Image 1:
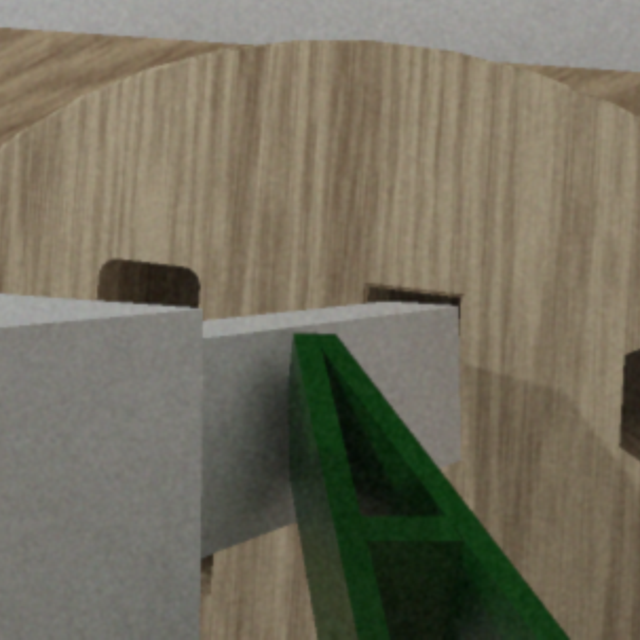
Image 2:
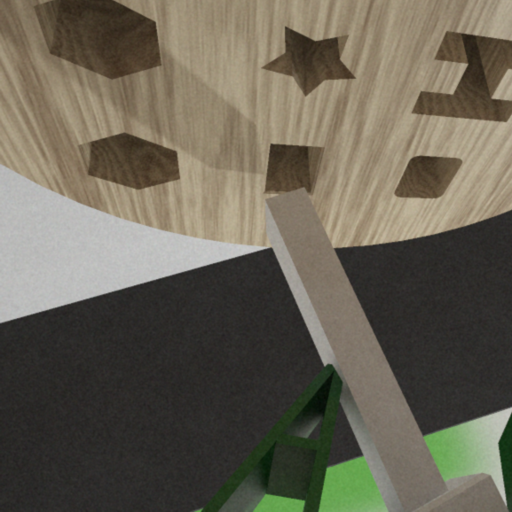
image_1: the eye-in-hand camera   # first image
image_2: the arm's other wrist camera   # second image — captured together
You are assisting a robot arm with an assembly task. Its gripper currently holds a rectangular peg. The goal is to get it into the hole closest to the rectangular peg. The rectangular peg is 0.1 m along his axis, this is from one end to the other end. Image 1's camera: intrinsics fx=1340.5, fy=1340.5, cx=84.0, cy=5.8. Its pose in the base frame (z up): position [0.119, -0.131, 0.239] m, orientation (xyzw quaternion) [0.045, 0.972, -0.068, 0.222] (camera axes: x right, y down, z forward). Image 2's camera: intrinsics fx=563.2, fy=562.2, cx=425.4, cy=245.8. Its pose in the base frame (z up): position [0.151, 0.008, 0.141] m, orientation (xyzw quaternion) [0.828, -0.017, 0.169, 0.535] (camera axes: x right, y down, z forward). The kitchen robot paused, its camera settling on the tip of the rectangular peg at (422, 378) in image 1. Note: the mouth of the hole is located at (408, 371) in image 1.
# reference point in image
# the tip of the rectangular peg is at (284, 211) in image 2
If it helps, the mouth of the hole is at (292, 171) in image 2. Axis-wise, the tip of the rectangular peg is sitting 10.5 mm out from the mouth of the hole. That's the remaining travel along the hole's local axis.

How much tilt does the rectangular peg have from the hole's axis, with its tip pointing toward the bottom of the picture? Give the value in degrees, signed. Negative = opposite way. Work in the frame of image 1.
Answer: 3
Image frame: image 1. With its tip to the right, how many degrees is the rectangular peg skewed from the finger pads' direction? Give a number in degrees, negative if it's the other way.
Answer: 36
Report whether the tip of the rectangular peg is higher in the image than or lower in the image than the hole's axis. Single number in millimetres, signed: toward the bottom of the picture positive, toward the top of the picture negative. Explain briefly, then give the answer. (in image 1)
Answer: Tip at (422, 378), hole at (408, 371)
Gap along the axis ≈ 10.5 mm
Pushed straight in, it lands at (426, 365)
Its miss has a component of 7.3 px toward the top of the picture
Scale that way ≈ 8.18 px/mm
Offset = 7.3 / 8.18 = 0.9 mm
So: -0.9
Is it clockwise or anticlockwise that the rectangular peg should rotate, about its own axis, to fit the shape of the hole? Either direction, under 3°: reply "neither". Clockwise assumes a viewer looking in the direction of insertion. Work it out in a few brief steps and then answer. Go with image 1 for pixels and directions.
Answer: Across its tip, its midline runs from (421, 303) to (423, 454)
Matched to the hole, that would run from (427, 304) to (417, 453)
So it's rolled about 5° anticlockwise
So: Clockwise
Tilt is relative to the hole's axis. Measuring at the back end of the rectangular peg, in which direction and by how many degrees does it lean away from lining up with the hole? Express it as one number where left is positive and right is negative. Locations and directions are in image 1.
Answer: +19°
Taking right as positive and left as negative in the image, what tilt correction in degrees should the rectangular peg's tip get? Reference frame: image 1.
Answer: -19°
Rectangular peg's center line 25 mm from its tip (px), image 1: (328, 400)
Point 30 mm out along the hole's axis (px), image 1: (393, 416)
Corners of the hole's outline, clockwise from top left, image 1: (368, 287), (461, 298), (450, 459), (357, 444)
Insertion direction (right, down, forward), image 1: [0.28, 0.10, 0.95]
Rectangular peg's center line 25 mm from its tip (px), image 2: (327, 306)
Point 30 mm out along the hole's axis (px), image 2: (298, 287)
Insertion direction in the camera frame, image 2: [-0.14, -0.89, 0.43]
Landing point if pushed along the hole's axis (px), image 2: (283, 173)
